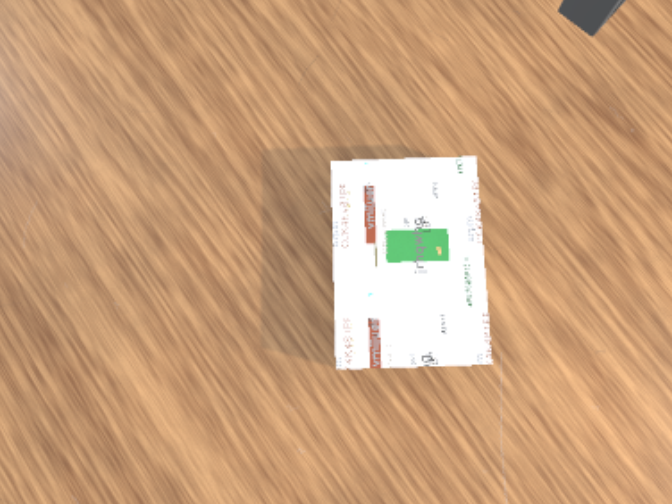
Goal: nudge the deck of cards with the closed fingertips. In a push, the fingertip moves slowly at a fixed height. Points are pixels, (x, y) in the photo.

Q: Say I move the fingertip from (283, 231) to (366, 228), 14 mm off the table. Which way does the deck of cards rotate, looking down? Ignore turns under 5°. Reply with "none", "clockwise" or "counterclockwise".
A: clockwise
